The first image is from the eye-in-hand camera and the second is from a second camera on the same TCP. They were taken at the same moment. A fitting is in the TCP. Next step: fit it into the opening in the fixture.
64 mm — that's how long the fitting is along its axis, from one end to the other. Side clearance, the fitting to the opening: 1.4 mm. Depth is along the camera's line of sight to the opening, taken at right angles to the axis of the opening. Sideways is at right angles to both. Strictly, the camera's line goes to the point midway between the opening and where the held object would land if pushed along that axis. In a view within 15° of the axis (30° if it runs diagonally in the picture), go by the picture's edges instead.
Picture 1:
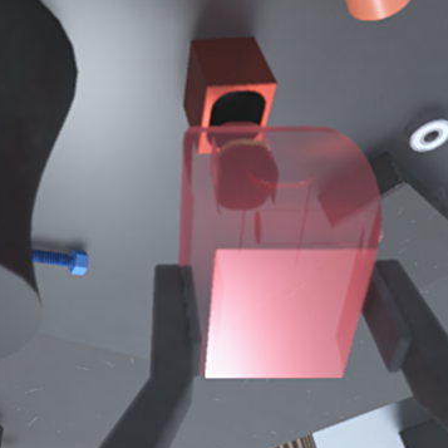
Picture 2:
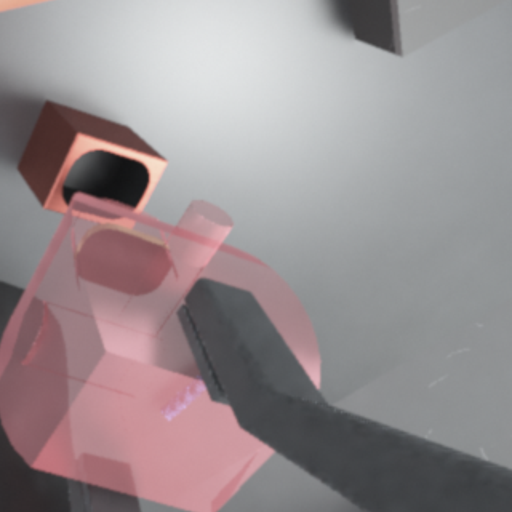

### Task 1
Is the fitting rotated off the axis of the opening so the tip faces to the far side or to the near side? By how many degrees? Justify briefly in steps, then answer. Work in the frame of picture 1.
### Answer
Tip at [236, 152]
50 mm back along its center line: [270, 271]
If it were straight, that would be at [292, 305]
The difference has a component of 31.5 px to the near side
At about 2.33 px/mm, that's 31.5 / 2.33 = 13.5 mm
Its rear end leans asin(13.5 / 50) = 16° that way, so its tip points to the far side
Answer: far side, 16°
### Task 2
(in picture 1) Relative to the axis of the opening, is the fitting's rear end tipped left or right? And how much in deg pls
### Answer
left, 2°
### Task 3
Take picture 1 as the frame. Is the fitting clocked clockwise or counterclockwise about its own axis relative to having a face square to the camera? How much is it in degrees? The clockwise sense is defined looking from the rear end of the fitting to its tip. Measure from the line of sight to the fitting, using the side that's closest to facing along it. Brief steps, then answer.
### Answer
Across its tip, its midline runs from [211, 153] to [260, 152]
Square to the camera, that would run from [212, 159] to [260, 146]
So it's rolled about 18° clockwise
Answer: clockwise, 18°
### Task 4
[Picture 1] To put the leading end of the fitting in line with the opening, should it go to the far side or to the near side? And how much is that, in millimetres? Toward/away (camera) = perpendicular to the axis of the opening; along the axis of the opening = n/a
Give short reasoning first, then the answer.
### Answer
Picture 1: tip at [236, 152], opening at [235, 120]
Picture 2: tip at [115, 230], opening at [106, 185]
Let g be the gap along the axis, d the offset away from picture 1's camera, and s the offset to the right in picture 1
s ≈ -3.1 mm
In picture 1 it looks 8.6 mm out along the axis: 0.7 g + 0.72 d + 0.01 s = 8.6
In picture 2 it looks -5.3 mm across the axis (right is positive): 0.78 d + 0.63 s = -5.3
Solving: g = 16.7 mm, d = -4.3 mm
Answer: far side, 4.3 mm
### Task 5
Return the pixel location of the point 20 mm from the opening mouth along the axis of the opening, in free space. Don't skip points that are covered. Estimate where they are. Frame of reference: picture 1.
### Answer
[253, 166]
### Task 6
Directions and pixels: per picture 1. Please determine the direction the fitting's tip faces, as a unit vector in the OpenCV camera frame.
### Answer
[0.02, -0.54, 0.84]
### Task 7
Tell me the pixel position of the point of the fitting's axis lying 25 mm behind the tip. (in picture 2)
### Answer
[130, 295]
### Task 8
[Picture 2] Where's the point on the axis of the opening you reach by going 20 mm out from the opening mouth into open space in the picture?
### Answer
[139, 222]
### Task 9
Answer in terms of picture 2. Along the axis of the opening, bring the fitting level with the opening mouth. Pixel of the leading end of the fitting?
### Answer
[89, 198]
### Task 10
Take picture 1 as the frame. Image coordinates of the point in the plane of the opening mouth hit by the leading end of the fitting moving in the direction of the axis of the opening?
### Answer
[222, 114]
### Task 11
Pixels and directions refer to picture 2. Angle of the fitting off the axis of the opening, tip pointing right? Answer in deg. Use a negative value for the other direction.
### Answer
14
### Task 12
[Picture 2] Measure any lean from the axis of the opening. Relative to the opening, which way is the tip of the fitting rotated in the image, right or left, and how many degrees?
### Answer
Right, 14 degrees
